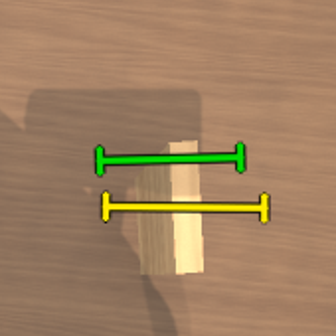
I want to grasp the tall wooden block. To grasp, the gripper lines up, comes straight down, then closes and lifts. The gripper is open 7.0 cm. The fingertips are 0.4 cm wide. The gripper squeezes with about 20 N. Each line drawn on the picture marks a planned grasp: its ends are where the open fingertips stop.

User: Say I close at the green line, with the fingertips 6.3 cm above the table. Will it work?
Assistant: Yes
